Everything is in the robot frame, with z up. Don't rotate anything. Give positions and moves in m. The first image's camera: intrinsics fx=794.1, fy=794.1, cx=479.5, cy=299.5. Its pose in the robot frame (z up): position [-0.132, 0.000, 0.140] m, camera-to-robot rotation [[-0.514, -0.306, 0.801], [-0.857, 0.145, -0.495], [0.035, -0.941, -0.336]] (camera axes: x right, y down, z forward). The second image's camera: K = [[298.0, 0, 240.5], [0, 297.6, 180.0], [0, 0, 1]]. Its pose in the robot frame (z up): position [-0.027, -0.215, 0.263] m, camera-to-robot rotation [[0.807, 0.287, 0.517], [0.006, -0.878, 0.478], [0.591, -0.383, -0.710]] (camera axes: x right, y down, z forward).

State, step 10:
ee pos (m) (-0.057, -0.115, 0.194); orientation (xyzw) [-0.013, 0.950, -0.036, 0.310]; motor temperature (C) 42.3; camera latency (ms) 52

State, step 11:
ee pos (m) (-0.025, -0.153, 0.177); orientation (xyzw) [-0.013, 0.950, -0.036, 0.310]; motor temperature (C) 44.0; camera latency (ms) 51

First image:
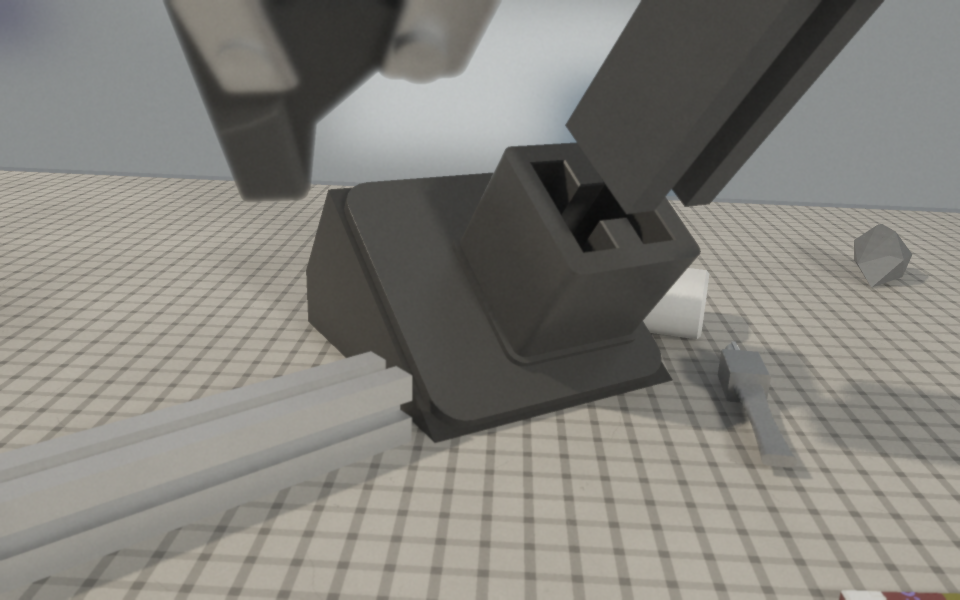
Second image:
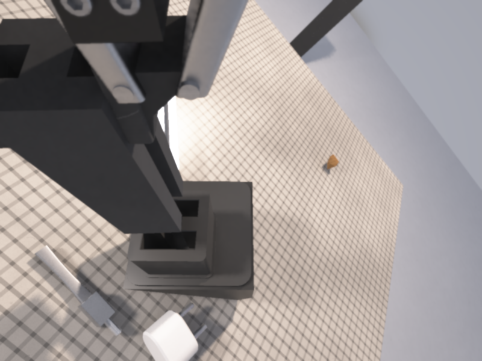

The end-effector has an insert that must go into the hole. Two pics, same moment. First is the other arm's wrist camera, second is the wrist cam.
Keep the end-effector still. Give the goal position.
(-0.025, -0.153, 0.177)
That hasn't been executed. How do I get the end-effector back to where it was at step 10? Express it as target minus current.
(-0.032, 0.038, 0.017)
